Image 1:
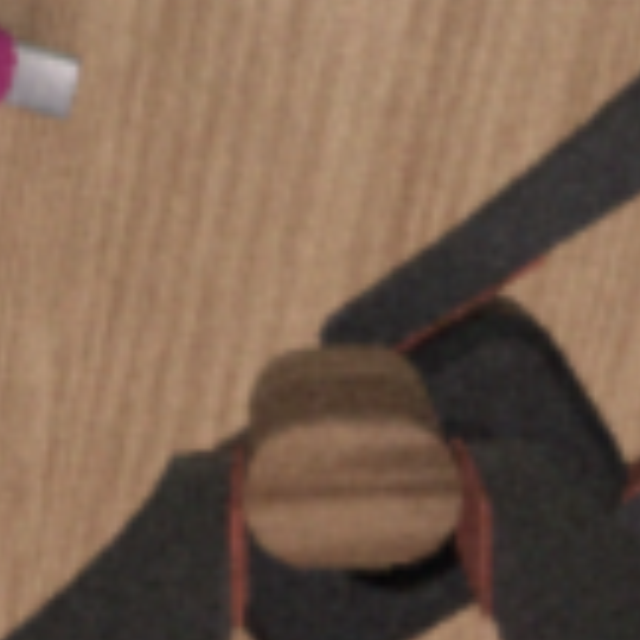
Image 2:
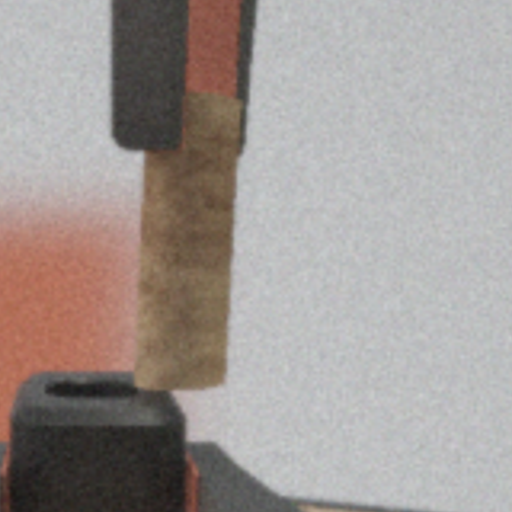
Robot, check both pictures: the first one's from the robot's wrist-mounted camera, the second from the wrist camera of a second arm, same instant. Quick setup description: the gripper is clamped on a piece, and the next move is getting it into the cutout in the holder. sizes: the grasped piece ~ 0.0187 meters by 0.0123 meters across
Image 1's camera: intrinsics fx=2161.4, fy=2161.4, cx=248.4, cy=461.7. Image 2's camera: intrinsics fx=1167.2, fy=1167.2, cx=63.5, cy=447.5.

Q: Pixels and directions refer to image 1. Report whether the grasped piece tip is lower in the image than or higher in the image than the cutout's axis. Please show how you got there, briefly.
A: Tip at [337, 404], cutout at [421, 507]
Gap along the axis ≈ 0.4 mm
Pushed straight in, it lands at [337, 403]
Its miss has a component of 103.7 px toward the top of the picture
Scale that way ≈ 9.21 px/mm
Offset = 103.7 / 9.21 = 11.3 mm
Answer: Higher
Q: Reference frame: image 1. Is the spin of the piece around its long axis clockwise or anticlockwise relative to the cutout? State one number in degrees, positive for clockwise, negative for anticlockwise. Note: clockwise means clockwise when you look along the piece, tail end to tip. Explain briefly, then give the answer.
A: Across its tip, its midline runs from [250, 408] to [424, 401]
Matched to the cutout, that would run from [263, 450] to [411, 358]
So it's rolled about 30° clockwise
Answer: 30
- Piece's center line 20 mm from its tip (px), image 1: [343, 440]
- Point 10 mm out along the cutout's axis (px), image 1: [430, 530]
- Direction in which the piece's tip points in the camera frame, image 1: [0.01, -0.20, 0.98]
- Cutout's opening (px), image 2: [92, 388]
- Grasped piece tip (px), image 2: [180, 384]
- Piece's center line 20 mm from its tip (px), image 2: [186, 260]
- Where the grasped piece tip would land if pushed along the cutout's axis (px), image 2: [180, 386]
